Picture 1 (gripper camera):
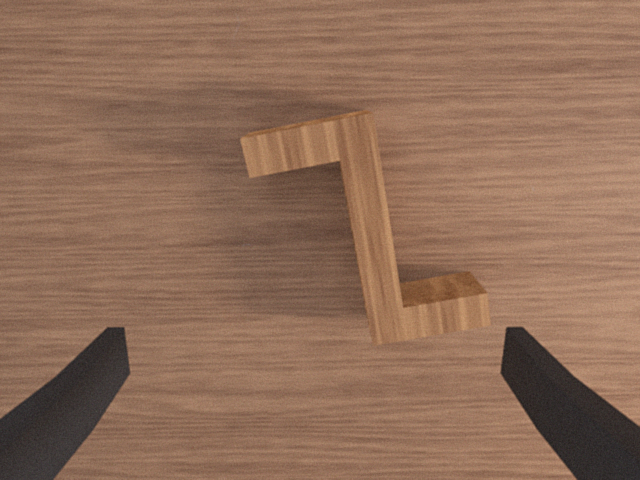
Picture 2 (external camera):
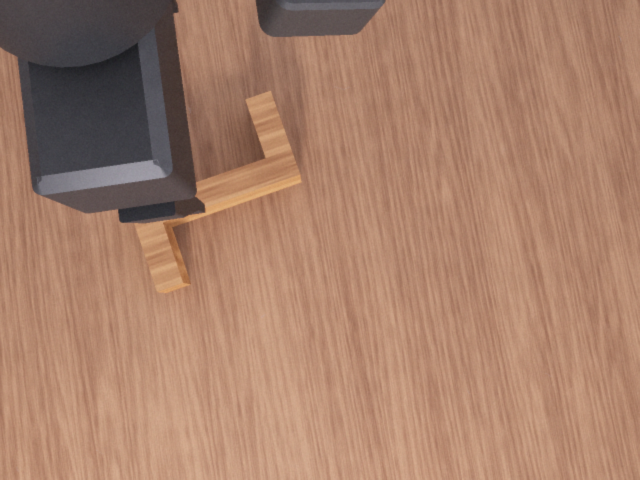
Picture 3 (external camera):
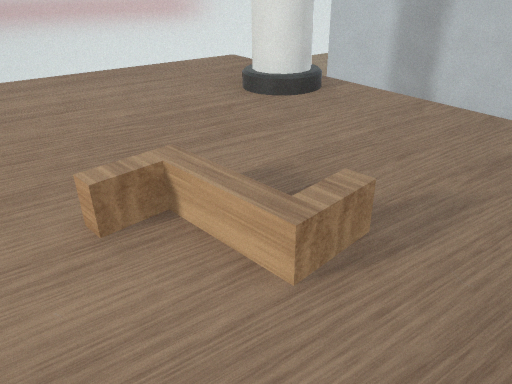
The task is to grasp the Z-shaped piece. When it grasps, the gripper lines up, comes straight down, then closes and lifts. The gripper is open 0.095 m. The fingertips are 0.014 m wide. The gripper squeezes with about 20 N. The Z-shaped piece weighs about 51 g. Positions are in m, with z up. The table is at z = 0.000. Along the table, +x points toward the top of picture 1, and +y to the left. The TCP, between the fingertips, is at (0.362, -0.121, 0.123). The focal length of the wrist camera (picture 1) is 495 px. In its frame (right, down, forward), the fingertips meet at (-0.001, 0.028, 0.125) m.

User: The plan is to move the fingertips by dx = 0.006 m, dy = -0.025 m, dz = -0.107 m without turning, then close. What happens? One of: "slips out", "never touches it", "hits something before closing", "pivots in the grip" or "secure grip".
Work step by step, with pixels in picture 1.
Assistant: Open fingertips: (267, 219) and (475, 220)
Their height above the table: 0.016 m
Way in: clear.
The fingers overlap it by 0.012 m from their tips.
Width at the pads: 0.018 m
Once gripped, the pads press on it about 5° from head-on.
Weight: about 51 g
Center of mass: (369, 228), 0.005 m horizontally from the middle of where it's gripped
The pads can hold that.
Answer: secure grip

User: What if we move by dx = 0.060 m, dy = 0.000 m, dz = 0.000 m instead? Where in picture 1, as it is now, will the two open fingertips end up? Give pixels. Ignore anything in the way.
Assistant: (96, 106) and (532, 108)

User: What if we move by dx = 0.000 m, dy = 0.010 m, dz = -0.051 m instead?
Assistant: (151, 276) and (421, 277)

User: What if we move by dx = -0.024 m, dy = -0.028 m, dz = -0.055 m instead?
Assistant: (264, 331) and (518, 331)

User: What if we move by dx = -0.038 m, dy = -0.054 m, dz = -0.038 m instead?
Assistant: (333, 392) and (605, 392)

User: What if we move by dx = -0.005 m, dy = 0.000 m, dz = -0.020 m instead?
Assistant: (154, 332) and (476, 332)

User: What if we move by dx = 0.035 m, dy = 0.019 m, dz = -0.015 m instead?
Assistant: (59, 202) and (422, 202)
